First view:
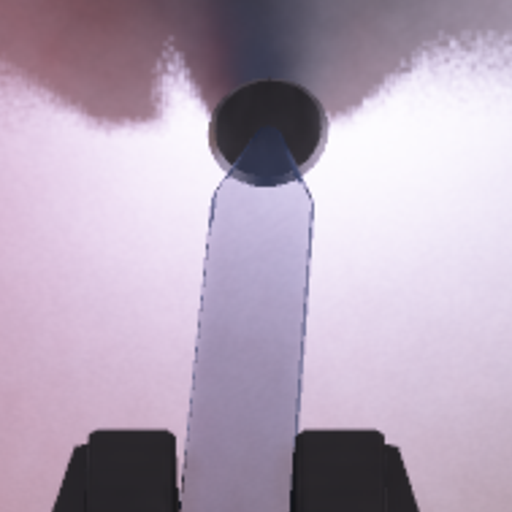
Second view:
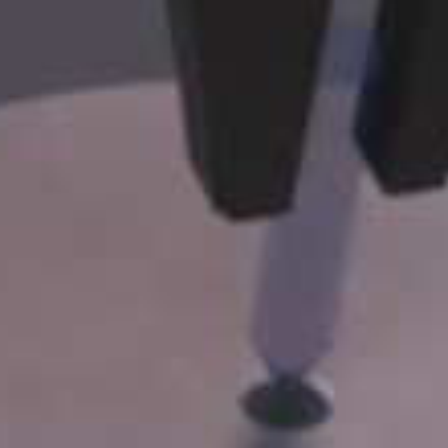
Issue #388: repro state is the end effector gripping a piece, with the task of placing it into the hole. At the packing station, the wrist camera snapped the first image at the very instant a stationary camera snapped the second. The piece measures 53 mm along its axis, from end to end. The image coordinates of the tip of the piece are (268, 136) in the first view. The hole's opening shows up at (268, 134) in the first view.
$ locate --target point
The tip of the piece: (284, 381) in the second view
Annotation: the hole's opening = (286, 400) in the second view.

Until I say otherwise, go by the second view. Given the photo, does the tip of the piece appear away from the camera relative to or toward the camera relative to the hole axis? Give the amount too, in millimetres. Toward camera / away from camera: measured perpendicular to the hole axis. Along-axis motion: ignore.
away, 1 mm

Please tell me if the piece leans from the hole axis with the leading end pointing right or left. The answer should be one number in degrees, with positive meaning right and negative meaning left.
-2

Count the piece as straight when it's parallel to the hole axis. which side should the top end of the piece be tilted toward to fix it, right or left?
left

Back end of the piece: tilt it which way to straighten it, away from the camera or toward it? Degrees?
Away from the camera, 13°

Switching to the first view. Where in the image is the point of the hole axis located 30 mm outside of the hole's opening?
(269, 332)

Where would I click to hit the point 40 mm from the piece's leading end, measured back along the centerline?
(237, 485)

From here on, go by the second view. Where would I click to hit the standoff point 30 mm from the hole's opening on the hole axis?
(309, 184)

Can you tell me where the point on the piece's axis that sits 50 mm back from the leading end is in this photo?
(333, 72)

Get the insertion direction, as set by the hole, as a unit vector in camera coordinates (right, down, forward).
[0.03, 0.75, 0.66]

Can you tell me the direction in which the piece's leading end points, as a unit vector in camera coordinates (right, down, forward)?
[0.04, 0.57, 0.82]

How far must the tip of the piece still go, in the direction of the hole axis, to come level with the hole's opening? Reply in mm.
2 mm

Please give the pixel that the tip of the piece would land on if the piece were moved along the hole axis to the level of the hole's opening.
(283, 395)

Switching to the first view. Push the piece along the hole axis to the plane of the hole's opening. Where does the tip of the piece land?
(268, 124)
